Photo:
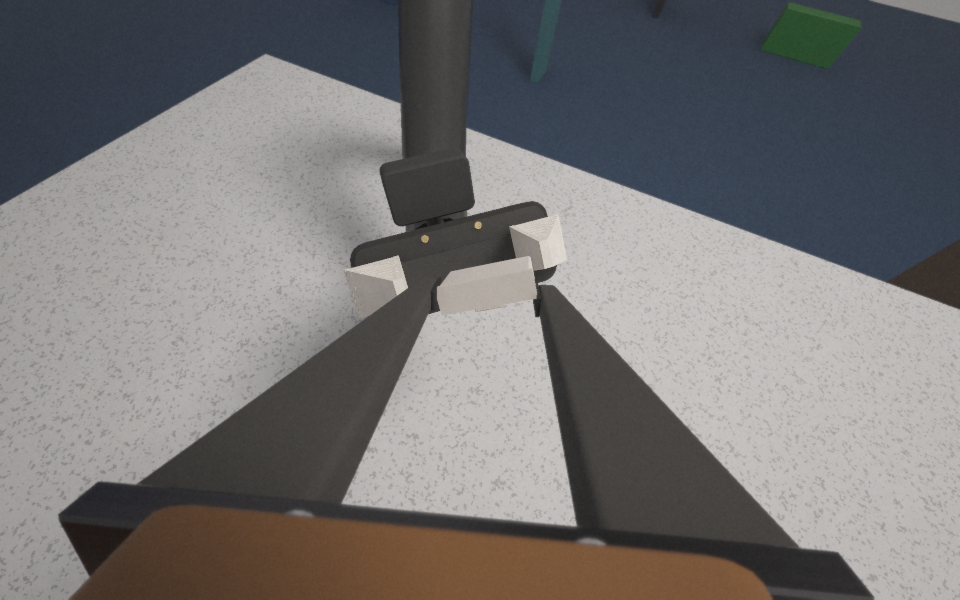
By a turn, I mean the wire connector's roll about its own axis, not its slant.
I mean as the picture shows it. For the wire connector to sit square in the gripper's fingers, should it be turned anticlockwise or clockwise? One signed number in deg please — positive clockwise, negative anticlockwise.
15.6

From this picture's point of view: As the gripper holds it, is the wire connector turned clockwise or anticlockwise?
anticlockwise

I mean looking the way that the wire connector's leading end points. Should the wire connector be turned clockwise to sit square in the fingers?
yes

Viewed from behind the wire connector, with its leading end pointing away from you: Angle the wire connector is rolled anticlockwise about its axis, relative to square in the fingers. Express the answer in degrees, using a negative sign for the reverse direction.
15.6
